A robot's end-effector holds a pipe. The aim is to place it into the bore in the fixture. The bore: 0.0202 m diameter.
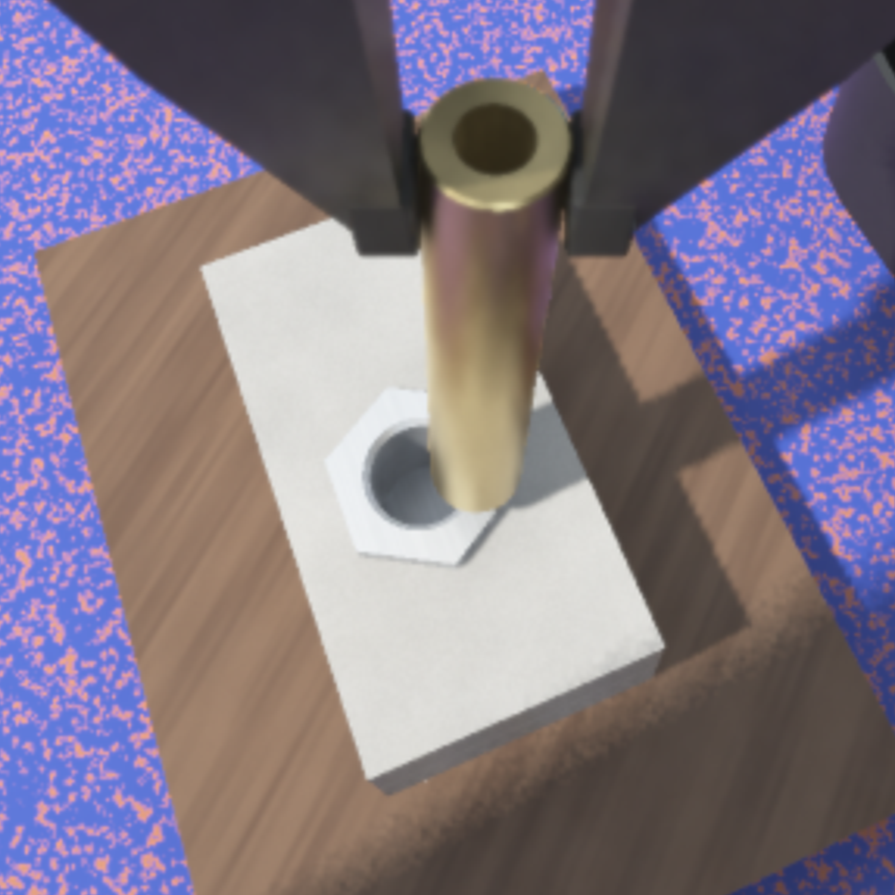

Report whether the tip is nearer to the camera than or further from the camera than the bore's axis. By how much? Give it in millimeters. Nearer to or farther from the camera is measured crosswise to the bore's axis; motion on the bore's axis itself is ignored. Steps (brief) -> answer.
Tip at (476, 467), bore at (420, 472)
Gap along the axis ≈ 7.4 mm
Pushed straight in, it lands at (478, 478)
Its miss has a component of 19.2 px nearer to the camera
Scale that way ≈ 4.95 px/mm
Offset = 19.2 / 4.95 = 3.9 mm
Answer: Nearer, 3.9 mm
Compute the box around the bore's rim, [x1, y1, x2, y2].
[369, 423, 471, 523]
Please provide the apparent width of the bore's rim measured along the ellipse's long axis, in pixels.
103 px
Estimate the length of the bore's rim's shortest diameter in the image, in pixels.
98 px
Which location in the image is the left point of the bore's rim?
(369, 484)
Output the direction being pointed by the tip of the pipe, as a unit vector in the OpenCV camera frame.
[-0.03, 0.50, 0.86]
